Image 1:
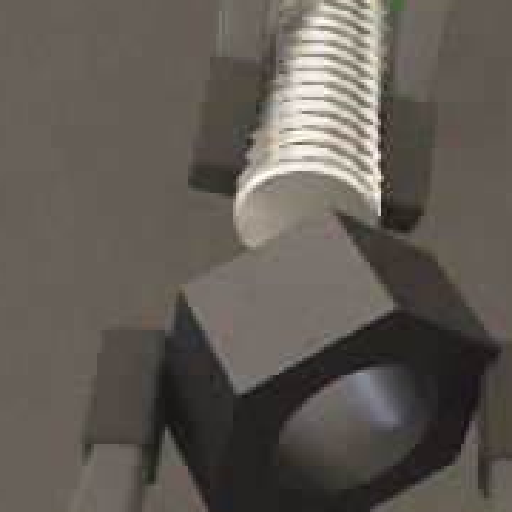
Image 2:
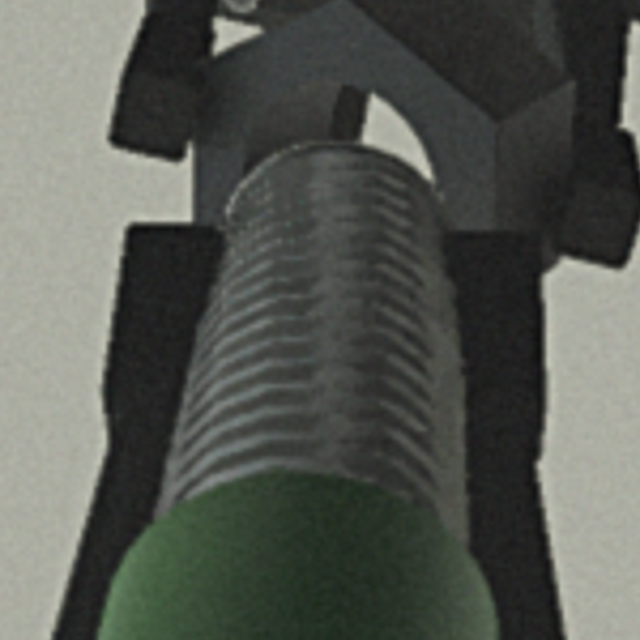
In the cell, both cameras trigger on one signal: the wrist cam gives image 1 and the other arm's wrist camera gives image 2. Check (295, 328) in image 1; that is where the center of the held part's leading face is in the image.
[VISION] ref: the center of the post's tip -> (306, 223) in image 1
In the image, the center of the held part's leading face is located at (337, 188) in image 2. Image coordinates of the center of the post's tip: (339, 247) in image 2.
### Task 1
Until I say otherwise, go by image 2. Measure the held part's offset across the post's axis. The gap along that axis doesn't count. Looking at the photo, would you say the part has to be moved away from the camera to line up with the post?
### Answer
No

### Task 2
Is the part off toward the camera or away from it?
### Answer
away

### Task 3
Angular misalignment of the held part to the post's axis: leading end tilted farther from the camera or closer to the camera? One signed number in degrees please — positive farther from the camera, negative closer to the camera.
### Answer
-3

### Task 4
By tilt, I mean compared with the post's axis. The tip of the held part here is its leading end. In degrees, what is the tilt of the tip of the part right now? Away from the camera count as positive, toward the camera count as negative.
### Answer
-3°

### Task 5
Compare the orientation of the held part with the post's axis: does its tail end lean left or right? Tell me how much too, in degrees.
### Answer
right, 27 deg

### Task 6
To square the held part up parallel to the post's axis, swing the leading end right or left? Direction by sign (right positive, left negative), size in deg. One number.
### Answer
27
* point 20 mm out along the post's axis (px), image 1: (297, 333)
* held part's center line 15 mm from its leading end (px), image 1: (348, 418)
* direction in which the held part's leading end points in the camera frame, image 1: [-0.43, -0.70, 0.57]
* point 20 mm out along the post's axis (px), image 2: (348, 153)
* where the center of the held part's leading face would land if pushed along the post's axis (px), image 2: (324, 307)
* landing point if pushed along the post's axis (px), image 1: (307, 190)
